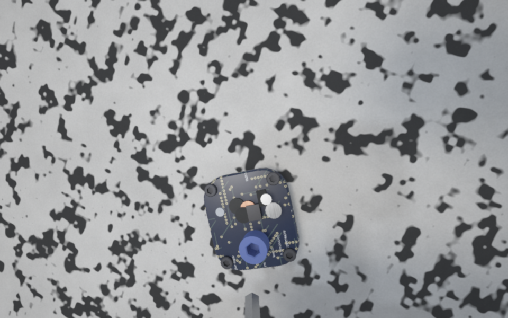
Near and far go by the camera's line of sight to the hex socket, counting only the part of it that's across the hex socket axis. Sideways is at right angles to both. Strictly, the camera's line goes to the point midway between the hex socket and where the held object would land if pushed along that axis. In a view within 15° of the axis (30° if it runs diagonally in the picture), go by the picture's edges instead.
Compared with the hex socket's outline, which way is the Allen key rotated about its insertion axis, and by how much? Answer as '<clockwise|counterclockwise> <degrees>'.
clockwise 11.5

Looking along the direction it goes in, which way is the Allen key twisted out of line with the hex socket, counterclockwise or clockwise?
It's twisted 11.5° clockwise out of line.

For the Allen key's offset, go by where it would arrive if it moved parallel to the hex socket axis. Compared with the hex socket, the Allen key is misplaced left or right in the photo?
Right

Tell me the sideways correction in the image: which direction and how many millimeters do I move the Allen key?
Left, 6.9 mm

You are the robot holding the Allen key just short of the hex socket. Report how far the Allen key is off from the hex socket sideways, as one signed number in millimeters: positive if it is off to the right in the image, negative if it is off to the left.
+6.9 mm

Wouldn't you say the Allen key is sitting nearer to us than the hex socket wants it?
No

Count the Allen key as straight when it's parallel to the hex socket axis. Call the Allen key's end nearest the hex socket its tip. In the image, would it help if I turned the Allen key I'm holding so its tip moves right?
Yes
